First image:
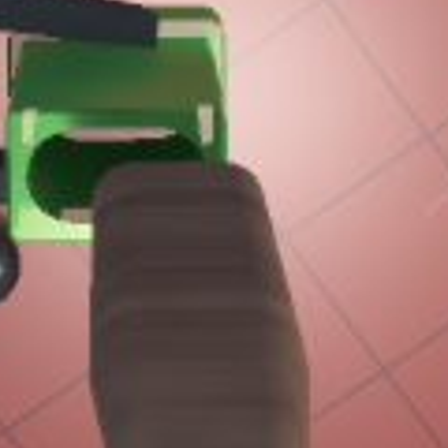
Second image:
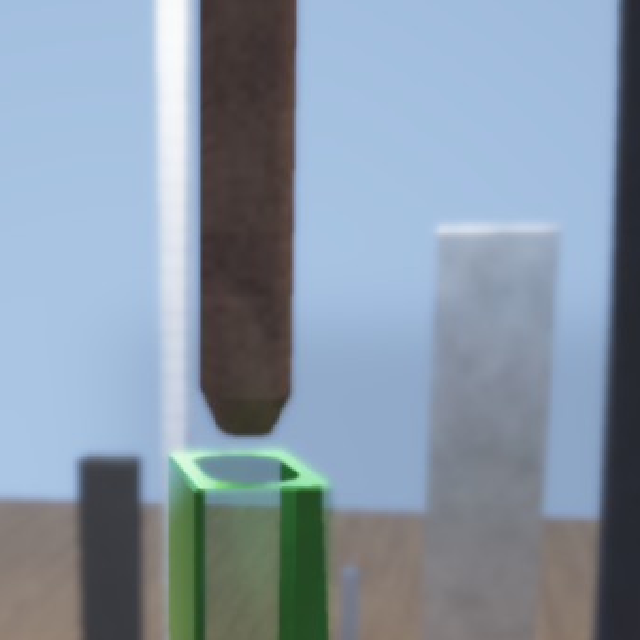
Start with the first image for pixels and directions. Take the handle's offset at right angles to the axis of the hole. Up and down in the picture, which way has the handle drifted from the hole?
Down

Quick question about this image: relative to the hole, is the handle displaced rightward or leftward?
It's displaced rightward.
